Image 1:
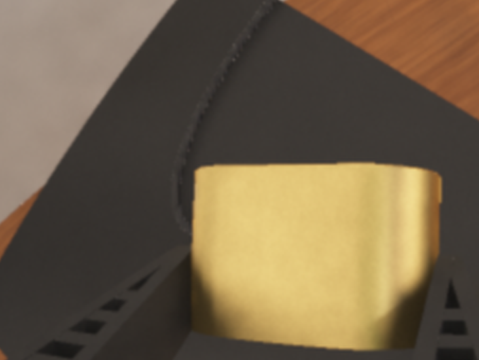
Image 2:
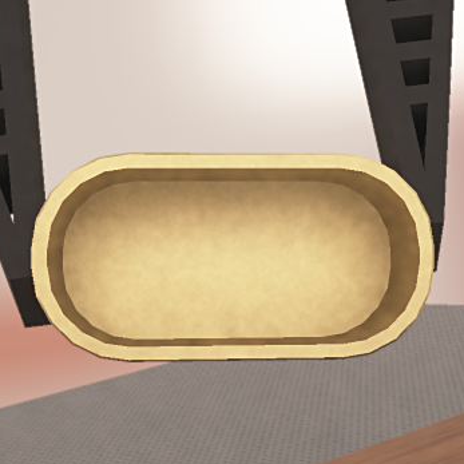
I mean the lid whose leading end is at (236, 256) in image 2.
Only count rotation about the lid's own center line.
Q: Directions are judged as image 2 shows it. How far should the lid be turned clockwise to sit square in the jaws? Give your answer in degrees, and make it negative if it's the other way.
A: -7.3

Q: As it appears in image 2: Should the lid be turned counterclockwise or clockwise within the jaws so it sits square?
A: Counterclockwise

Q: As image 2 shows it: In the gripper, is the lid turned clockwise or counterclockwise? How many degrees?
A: Clockwise, 7.3°

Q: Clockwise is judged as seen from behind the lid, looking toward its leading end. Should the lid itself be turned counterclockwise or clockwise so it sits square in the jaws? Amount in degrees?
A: Clockwise, 7.3°
